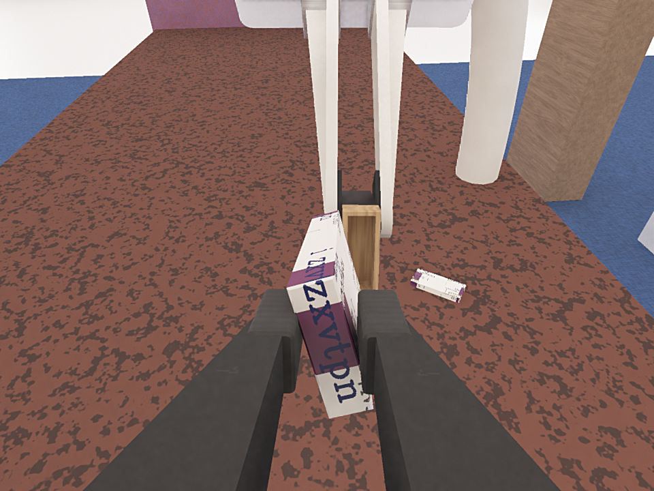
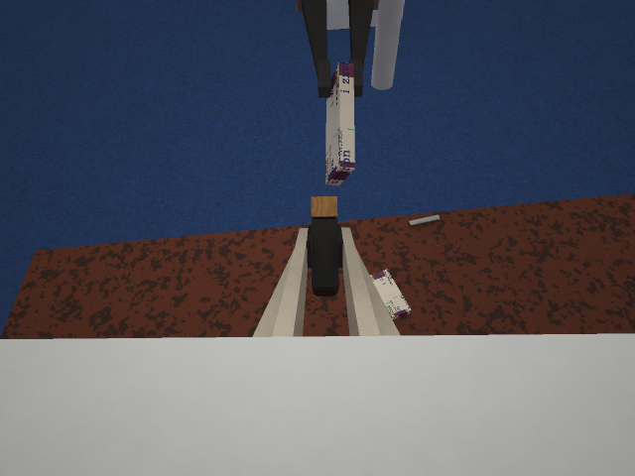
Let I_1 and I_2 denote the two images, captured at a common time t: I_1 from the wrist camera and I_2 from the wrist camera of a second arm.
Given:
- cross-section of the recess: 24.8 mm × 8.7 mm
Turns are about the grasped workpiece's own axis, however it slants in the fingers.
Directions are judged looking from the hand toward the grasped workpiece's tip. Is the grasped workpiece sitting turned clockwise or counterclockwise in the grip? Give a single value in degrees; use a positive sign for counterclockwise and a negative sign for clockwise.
16

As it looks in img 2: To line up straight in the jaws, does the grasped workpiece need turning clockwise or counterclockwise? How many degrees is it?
Counterclockwise, 16 degrees

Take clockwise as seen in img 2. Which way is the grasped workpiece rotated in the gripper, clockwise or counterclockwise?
Clockwise

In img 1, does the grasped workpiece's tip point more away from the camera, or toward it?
Away

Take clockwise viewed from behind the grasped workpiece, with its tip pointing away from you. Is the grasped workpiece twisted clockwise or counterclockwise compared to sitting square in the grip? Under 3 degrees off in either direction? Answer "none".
Counterclockwise
